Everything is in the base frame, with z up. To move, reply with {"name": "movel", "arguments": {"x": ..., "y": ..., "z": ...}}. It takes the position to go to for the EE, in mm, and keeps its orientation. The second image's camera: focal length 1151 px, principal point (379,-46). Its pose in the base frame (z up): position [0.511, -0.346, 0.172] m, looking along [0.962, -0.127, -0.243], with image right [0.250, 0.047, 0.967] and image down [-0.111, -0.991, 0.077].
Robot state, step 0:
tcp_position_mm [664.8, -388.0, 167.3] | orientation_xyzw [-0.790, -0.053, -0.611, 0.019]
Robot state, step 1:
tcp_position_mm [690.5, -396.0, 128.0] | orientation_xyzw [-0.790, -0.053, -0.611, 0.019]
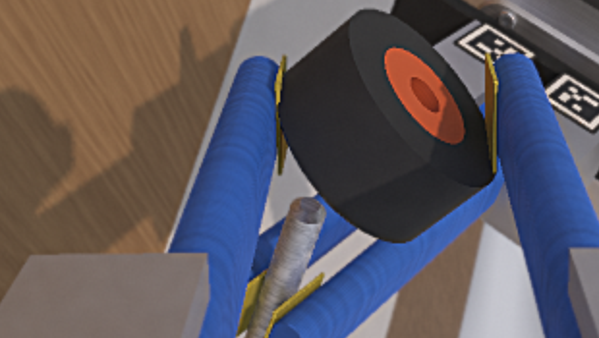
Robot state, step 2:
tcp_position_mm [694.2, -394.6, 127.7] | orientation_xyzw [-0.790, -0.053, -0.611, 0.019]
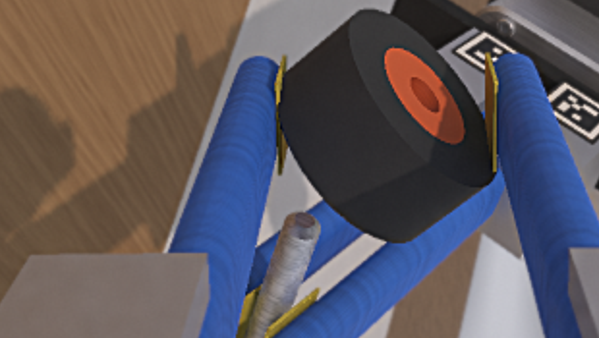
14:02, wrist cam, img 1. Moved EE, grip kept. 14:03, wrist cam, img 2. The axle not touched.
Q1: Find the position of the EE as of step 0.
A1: [664.8, -388.0, 167.3]

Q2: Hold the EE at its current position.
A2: {"name": "movel", "arguments": {"x": 694.2, "y": -394.6, "z": 127.7}}
